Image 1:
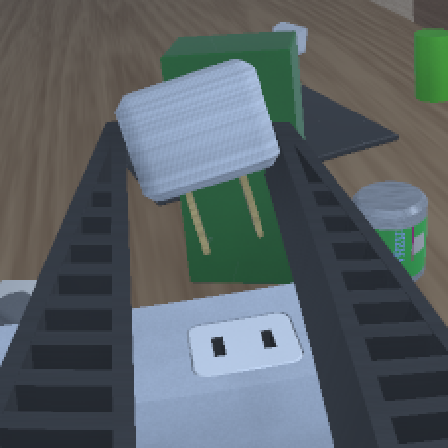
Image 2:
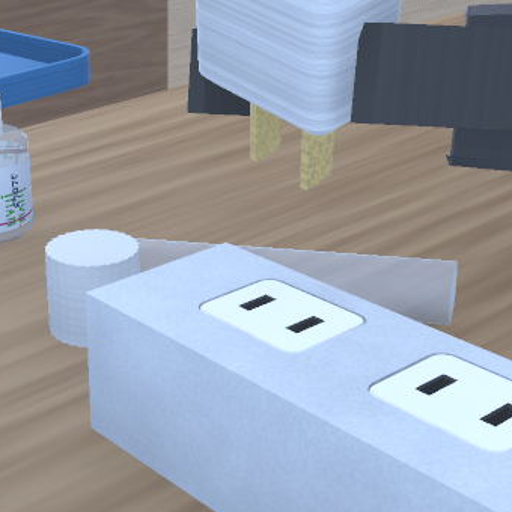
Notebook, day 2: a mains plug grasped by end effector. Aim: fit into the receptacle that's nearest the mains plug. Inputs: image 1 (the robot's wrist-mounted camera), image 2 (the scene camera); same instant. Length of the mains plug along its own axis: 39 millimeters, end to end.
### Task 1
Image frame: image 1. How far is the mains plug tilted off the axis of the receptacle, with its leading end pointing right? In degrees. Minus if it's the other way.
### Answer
11
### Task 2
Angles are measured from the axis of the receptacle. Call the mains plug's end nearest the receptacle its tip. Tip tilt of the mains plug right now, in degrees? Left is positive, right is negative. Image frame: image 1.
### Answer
-11°
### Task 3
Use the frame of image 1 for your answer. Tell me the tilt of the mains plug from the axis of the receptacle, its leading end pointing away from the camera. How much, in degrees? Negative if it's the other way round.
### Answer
-12
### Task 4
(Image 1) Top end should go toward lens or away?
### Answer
toward
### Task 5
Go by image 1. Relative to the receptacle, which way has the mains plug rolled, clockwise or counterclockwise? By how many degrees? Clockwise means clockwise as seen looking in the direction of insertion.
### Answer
Clockwise, 1 degree
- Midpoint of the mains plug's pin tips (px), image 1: [233, 242]
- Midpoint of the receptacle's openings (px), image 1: [243, 342]
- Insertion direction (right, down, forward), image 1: [0.16, 0.91, 0.39]
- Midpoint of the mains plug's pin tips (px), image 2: [290, 168]
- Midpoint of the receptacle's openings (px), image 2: [280, 313]
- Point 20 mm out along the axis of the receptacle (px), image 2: [286, 216]
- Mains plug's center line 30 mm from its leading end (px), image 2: [294, 13]
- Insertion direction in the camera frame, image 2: [0.04, 0.87, 0.48]
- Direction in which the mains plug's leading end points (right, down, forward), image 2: [0.12, 0.71, 0.70]
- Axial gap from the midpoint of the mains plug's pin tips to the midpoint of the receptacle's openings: 29.4 mm
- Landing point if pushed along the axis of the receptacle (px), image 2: [281, 313]
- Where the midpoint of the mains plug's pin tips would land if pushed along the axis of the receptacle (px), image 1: [242, 342]
